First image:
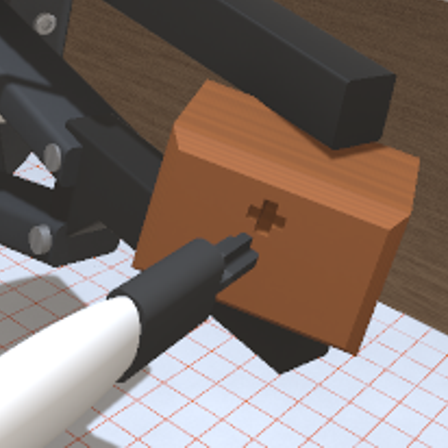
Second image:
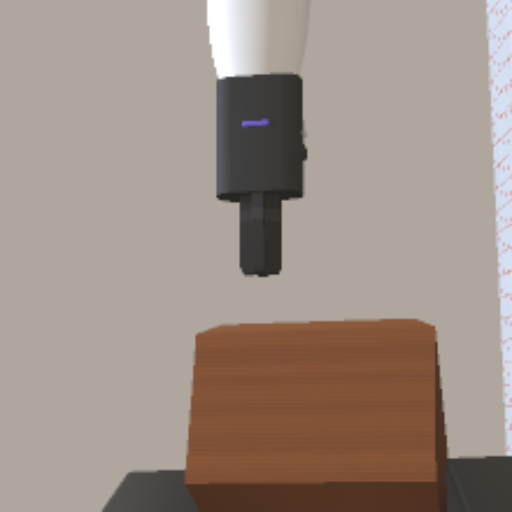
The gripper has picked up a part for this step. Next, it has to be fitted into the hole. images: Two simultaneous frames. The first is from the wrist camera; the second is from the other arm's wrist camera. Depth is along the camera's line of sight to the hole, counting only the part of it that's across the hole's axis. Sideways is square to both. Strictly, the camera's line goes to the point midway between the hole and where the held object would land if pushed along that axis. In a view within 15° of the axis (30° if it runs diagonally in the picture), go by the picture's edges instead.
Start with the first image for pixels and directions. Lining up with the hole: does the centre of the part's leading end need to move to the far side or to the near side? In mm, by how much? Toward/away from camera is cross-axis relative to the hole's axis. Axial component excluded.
3.2 mm to the far side

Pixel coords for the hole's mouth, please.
[266, 217]

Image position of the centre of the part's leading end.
[244, 249]

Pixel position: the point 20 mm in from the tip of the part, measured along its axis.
[116, 337]

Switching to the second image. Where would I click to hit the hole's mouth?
[289, 382]

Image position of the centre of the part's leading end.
[261, 274]

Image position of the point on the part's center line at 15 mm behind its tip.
[259, 127]

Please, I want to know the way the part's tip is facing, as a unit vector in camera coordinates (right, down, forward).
[0.01, 1.00, -0.08]

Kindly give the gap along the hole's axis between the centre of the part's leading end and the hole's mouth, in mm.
12.0

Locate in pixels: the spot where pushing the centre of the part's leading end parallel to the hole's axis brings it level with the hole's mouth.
[254, 381]

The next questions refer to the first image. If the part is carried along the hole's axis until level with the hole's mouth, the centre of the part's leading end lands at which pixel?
[270, 193]

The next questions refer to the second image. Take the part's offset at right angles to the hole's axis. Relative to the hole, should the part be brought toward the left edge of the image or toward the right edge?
It should be brought toward the right edge.

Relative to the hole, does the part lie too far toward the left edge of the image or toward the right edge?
It lies too far toward the left edge.
